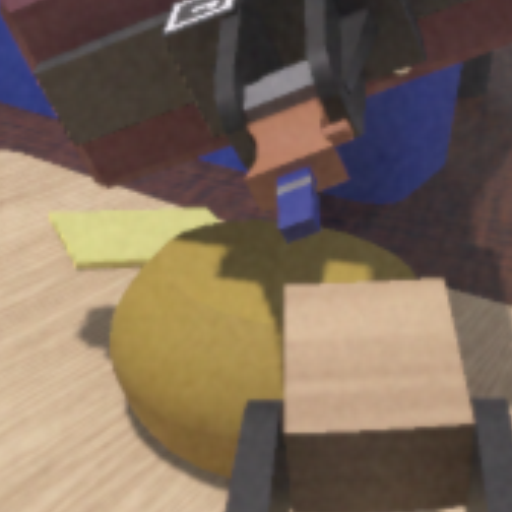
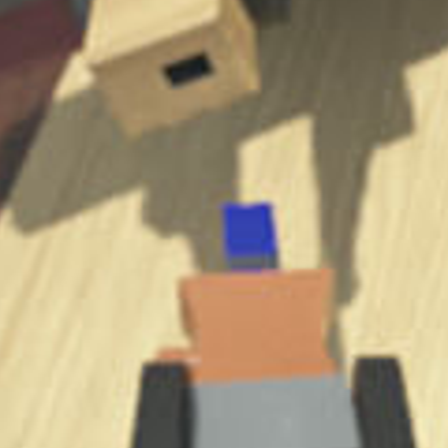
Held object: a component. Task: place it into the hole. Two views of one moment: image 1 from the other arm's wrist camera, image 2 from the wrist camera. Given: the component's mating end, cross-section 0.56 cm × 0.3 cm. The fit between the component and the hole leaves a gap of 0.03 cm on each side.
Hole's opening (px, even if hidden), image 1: (343, 320)
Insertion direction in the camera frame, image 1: [0.08, 0.40, -0.91]
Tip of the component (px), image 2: (248, 213)
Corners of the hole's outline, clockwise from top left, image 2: (161, 67), (204, 51), (215, 73), (172, 89)
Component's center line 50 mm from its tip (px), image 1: (291, 87)
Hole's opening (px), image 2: (188, 70)
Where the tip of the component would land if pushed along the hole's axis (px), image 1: (301, 352)
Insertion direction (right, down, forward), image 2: [-0.04, -0.39, 0.92]
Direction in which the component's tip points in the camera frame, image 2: [-0.06, -0.38, 0.92]
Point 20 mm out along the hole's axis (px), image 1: (337, 232)
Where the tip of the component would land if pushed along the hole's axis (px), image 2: (242, 86)
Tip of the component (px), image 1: (299, 230)
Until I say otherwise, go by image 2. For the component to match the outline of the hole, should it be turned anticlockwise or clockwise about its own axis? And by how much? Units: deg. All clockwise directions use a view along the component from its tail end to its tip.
Anticlockwise, 20.7°
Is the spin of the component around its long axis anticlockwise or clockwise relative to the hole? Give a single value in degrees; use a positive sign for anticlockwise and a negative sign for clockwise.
-20.7
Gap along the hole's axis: 28.2 mm
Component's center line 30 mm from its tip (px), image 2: (266, 400)
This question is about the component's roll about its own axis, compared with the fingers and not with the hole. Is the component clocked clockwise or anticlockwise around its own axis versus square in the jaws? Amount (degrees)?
0.0°
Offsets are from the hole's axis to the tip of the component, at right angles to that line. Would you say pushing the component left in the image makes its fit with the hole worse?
No
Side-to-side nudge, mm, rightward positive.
-7.0 mm
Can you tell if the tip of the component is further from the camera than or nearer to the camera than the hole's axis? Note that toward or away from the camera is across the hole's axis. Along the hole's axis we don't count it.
Further
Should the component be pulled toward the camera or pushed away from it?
pulled
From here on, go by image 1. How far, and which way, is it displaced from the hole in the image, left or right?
5.5 mm left
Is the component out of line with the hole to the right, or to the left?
left
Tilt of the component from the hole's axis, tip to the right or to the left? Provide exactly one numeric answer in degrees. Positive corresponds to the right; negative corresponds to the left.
1.6
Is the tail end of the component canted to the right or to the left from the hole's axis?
Left
